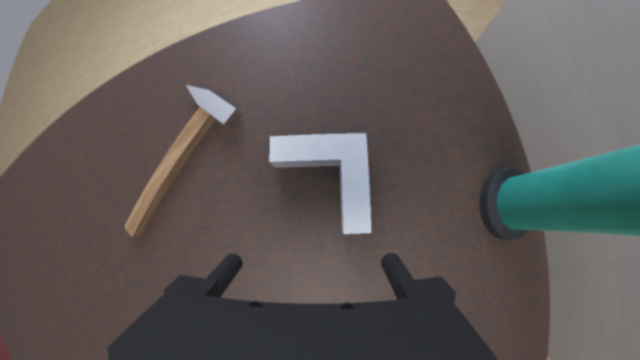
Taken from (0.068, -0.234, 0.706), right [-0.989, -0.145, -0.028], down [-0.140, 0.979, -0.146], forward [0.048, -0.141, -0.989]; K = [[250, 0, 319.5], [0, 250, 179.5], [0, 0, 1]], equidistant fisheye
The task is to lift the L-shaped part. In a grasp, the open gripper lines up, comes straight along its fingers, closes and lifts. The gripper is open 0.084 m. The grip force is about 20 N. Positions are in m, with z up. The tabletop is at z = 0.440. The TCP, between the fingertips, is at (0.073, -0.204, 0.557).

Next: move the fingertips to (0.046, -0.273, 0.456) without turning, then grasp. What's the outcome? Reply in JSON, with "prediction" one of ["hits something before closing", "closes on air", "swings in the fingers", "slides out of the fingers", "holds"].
{"prediction": "holds"}

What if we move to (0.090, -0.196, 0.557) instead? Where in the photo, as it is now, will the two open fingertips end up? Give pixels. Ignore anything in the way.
(217, 269) and (351, 273)

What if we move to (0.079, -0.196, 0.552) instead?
(236, 270) and (368, 271)
